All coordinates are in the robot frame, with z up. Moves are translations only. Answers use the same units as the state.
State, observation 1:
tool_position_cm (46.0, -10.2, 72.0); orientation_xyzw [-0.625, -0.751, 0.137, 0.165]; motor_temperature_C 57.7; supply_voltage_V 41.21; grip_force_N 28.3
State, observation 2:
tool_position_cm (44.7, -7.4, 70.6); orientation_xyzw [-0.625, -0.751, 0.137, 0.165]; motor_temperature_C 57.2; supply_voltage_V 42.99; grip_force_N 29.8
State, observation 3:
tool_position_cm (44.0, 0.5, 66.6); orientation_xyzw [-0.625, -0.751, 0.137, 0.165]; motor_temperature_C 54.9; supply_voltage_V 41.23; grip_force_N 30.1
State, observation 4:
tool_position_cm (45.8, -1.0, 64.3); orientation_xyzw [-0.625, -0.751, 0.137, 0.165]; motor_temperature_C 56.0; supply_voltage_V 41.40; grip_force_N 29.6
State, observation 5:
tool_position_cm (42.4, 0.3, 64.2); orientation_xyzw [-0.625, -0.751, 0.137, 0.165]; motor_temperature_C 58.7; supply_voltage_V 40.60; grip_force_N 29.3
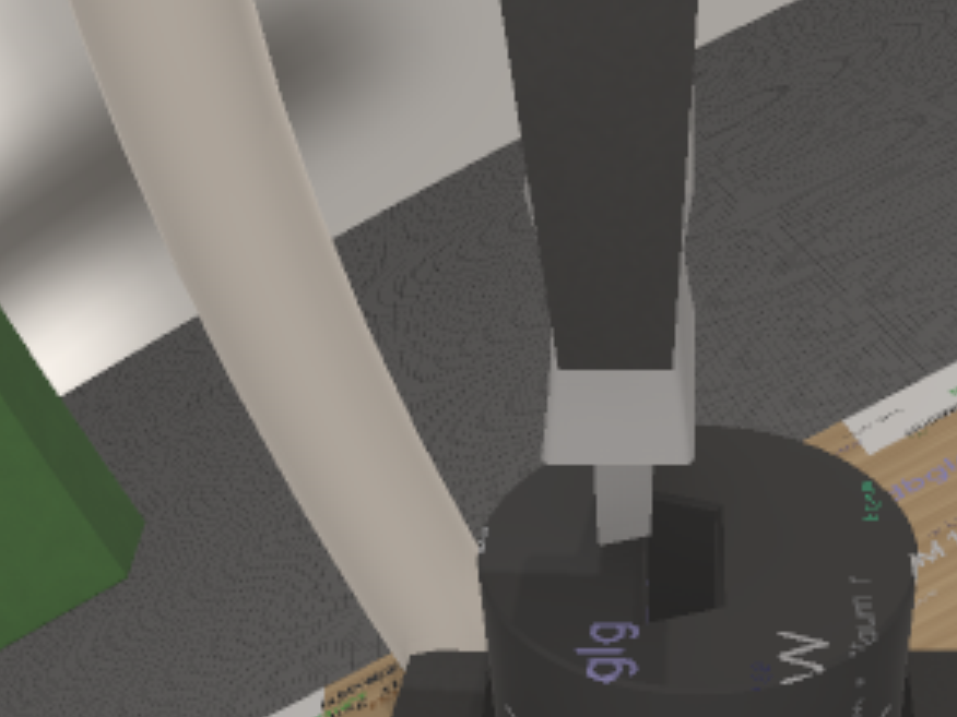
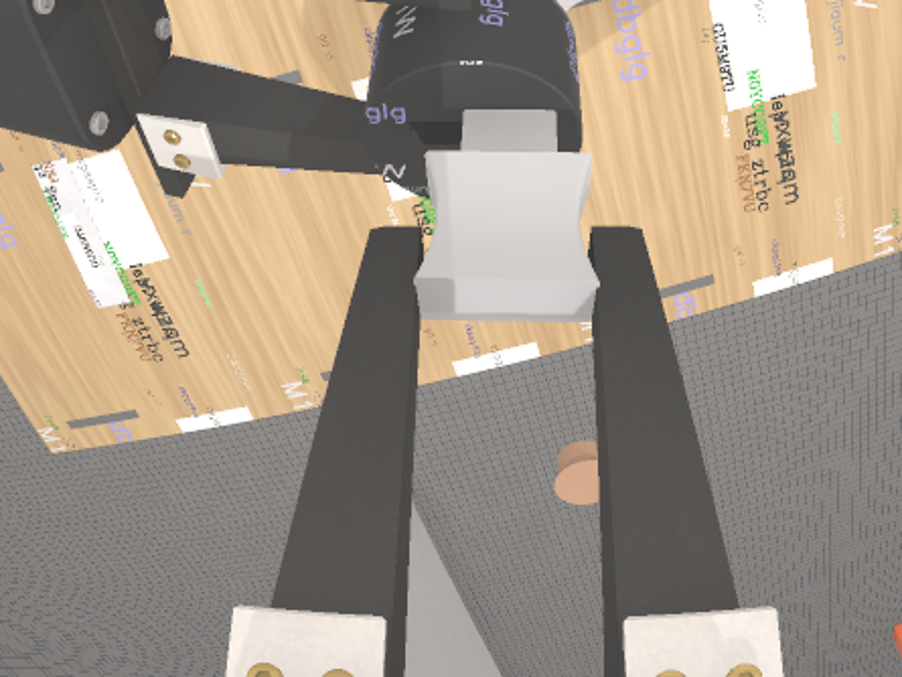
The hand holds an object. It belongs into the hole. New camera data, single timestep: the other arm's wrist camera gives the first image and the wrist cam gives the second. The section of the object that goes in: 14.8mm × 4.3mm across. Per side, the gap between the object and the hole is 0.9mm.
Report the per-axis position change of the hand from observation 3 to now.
(-1.6, -0.2, -2.4)

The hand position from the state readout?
(42.4, 0.3, 64.2)
